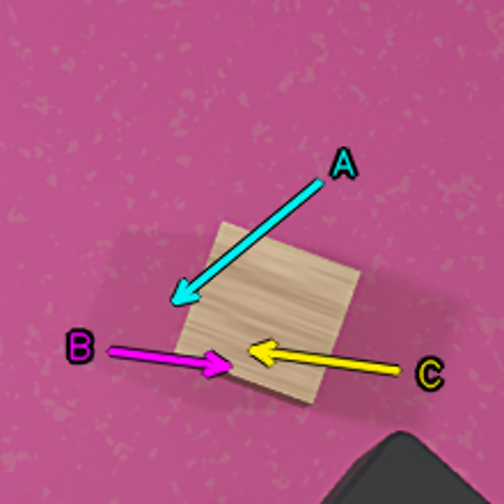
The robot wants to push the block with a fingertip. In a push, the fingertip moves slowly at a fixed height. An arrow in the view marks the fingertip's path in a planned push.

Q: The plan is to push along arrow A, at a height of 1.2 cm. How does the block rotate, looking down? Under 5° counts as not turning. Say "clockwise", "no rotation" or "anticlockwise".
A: anticlockwise
